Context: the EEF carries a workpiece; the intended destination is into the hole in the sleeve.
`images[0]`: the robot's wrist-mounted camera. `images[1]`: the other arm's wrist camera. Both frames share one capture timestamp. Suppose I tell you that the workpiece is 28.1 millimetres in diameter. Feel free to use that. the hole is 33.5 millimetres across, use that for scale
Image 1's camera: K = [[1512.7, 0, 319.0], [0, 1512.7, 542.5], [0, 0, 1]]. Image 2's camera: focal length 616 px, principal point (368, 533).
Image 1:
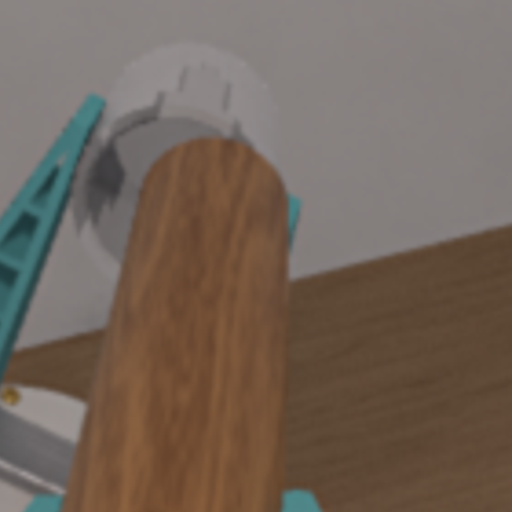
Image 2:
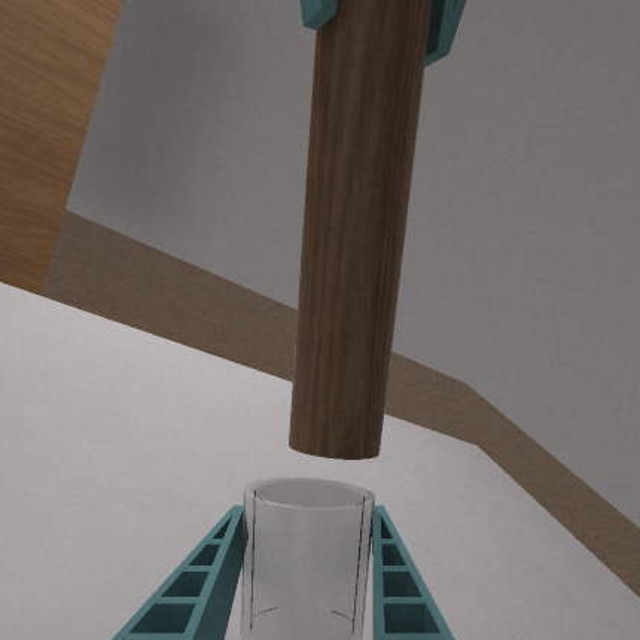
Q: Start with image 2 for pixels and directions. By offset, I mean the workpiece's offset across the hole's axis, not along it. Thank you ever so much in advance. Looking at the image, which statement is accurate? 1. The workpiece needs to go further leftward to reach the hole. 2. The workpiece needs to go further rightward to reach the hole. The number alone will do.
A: 1

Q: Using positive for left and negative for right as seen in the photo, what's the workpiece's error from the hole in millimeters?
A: -6.5 mm

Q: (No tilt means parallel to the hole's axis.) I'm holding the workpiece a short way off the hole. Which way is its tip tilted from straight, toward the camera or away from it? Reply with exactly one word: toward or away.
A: away

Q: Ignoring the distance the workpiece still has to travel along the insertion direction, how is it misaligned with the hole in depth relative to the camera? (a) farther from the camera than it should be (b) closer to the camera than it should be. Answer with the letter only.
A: a

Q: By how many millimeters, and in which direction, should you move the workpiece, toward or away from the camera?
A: 6.6 mm toward the camera

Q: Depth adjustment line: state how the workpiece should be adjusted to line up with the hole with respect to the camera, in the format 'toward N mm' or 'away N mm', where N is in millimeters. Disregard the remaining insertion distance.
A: toward 6.6 mm
